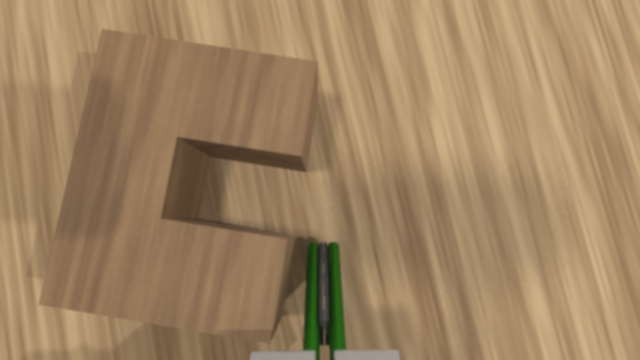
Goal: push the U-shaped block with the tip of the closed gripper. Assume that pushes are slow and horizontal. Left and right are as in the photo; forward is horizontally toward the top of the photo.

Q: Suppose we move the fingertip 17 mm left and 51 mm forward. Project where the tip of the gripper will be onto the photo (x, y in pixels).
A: (272, 98)

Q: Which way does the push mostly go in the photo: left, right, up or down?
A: up

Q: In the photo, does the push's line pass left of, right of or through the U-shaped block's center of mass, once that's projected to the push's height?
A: Right of it

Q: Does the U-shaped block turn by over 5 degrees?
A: Yes.

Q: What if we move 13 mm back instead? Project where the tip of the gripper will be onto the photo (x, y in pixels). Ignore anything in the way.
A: (323, 297)
